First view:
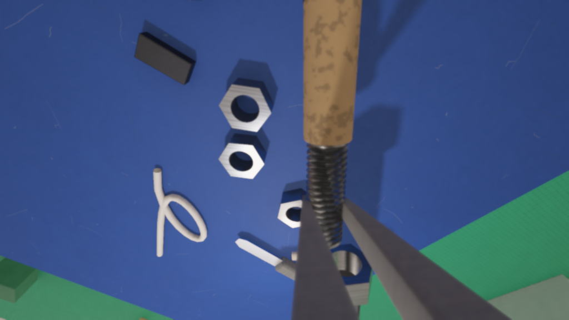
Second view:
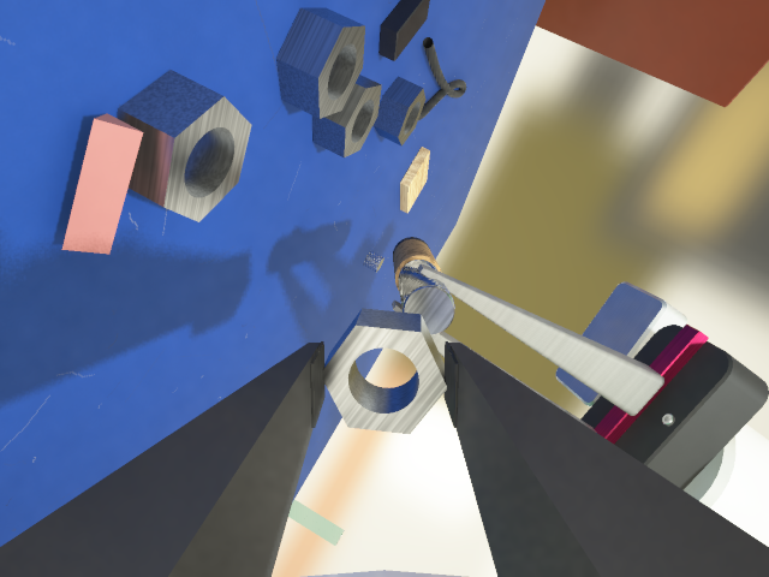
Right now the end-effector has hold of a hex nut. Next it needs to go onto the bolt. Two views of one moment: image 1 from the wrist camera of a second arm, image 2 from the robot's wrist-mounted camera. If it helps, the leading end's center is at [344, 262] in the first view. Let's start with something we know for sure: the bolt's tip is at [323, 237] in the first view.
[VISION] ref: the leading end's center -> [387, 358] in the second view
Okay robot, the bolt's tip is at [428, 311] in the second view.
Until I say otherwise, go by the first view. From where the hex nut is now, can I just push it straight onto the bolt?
Not yet. Swing the hex nut's back end 2° to the left and 3° toward the viewer, pivoting on its leading end. Move the hex nut 13 mm to the left and 12 mm toward the viewer. Then push it straight on.
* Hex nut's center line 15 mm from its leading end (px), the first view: [344, 280]
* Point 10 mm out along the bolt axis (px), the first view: [323, 252]
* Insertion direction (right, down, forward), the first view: [-0.03, -0.94, -0.33]
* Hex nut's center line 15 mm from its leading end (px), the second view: [383, 378]
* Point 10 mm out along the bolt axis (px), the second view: [431, 319]
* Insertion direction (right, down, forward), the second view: [0.00, -0.23, 0.97]
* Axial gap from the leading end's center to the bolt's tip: 26 mm
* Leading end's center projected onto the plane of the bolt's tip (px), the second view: [386, 332]
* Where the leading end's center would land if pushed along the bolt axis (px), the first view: [347, 227]
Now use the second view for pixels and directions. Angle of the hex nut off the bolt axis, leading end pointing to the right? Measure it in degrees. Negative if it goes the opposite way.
4
